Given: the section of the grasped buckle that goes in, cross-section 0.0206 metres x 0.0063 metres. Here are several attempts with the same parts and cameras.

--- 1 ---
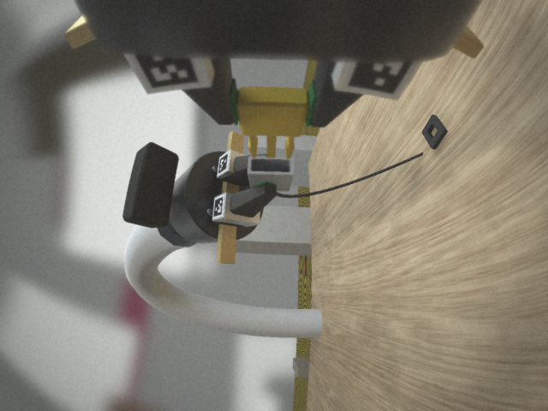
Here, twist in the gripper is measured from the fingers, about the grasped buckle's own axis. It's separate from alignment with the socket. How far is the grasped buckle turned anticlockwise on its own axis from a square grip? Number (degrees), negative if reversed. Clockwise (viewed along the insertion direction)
0.0
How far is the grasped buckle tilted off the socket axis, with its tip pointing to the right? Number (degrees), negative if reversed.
0.0

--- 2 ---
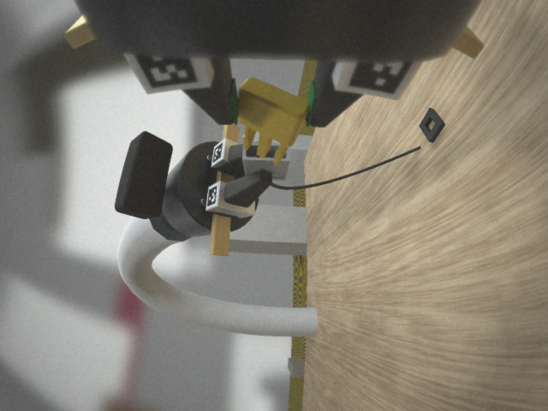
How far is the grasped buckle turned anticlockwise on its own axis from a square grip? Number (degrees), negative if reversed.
-26.2
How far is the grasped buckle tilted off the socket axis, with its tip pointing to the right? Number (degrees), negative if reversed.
-5.3

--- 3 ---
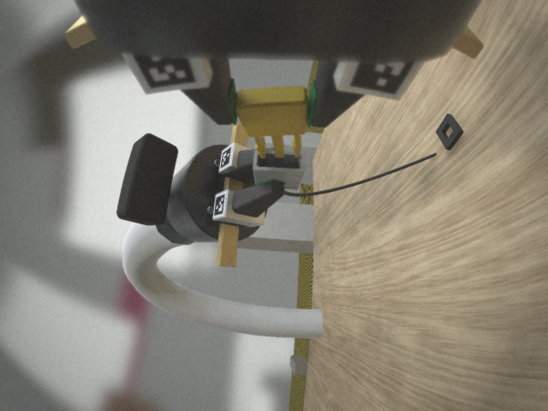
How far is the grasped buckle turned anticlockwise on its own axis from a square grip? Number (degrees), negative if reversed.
0.0
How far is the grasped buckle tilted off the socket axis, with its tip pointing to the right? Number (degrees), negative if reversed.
7.6

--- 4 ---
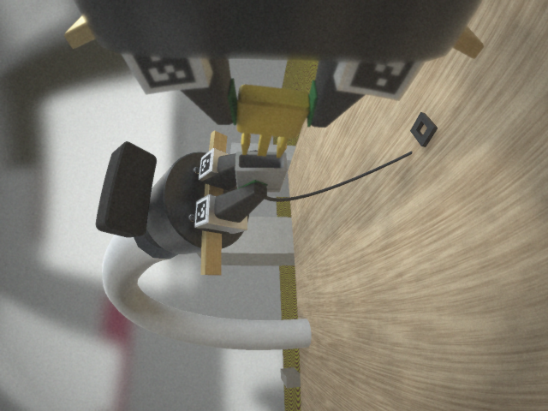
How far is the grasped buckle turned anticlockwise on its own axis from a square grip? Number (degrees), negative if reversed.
-0.4
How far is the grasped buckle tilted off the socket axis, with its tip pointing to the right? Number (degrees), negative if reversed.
-3.3

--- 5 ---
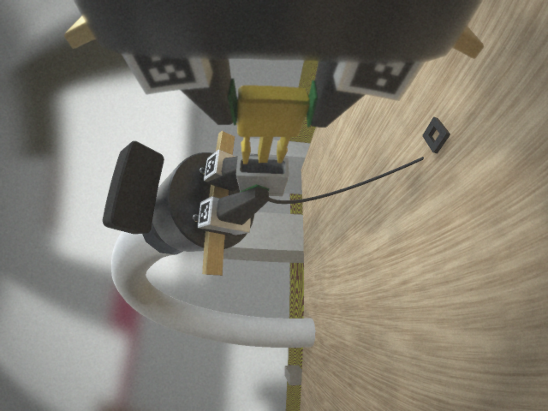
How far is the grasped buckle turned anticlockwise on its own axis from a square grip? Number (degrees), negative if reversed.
7.9
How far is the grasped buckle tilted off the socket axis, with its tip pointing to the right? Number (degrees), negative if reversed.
-5.1

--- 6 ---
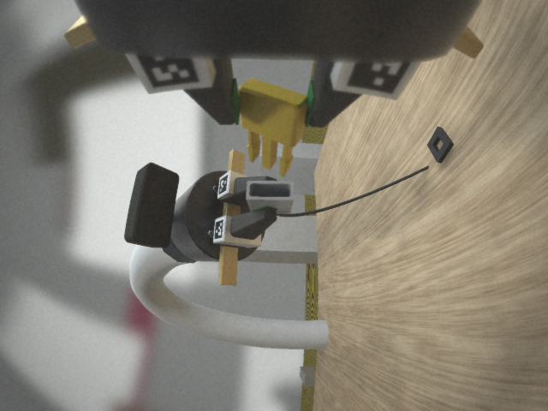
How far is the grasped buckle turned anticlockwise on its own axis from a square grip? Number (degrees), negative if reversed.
-29.3
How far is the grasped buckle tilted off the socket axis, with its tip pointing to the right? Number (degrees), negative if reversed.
-3.9

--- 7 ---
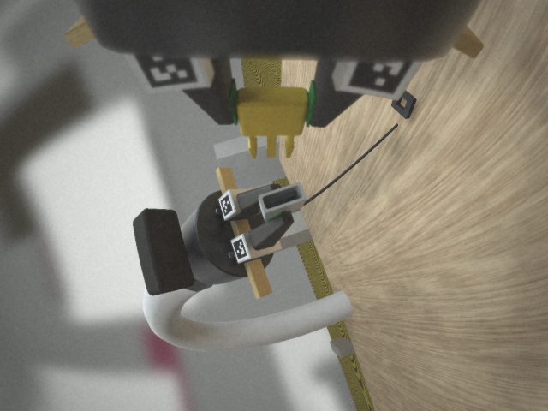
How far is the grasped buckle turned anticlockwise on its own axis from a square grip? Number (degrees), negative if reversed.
3.0
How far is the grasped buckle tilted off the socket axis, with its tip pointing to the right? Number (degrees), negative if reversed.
-0.9

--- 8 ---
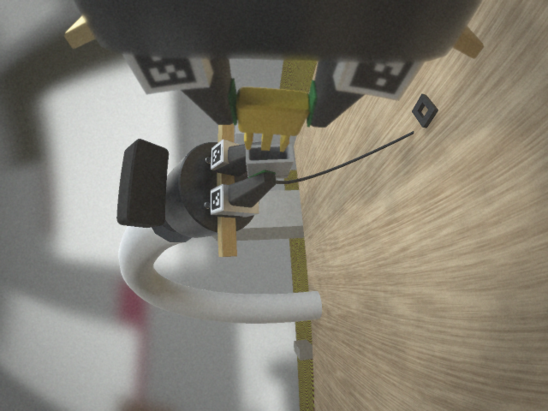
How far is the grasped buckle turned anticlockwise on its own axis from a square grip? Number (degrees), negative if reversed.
-0.4
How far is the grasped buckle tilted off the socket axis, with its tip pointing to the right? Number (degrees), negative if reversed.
-2.9
